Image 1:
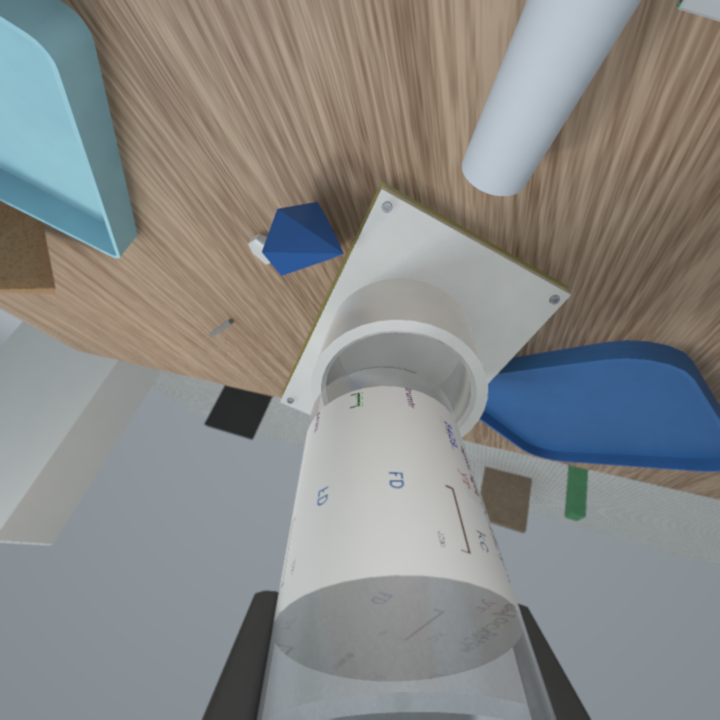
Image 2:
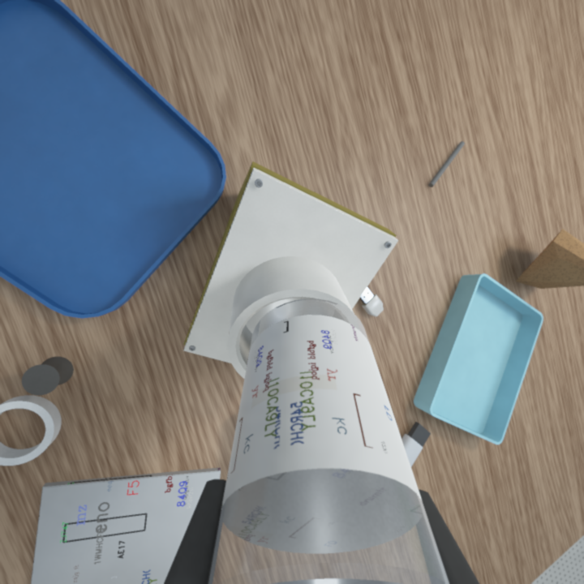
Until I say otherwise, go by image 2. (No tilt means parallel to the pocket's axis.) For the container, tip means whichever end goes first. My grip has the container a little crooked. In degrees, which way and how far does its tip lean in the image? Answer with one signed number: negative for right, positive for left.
-6.1°

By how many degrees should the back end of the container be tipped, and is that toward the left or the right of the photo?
6.1°, toward the right.

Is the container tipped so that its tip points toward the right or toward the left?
Its tip points toward the right.

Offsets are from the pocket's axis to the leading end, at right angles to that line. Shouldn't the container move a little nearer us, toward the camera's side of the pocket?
No

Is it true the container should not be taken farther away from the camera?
No

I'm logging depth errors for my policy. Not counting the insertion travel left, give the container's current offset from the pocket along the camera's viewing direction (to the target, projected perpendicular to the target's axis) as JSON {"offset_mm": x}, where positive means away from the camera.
{"offset_mm": -7.5}

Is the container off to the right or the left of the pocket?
It's off to the right.

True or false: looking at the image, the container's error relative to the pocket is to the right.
True

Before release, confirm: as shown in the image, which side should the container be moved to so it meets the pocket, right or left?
Left
